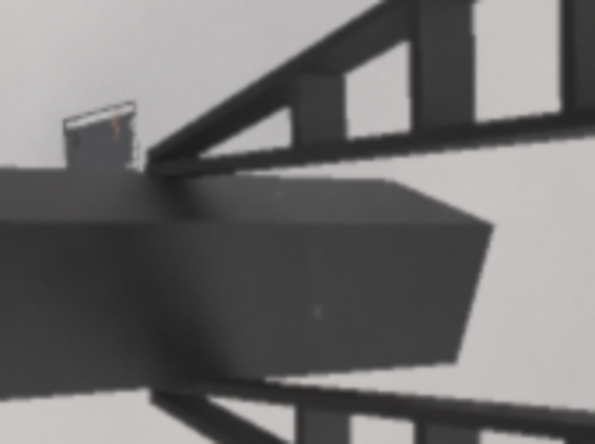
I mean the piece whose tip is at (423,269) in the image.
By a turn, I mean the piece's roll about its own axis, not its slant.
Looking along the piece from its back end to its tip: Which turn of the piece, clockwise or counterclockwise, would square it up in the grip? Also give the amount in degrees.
21° counterclockwise
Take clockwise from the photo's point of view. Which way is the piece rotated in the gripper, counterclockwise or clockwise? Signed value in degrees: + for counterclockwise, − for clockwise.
-21
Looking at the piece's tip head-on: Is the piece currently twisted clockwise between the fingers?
no
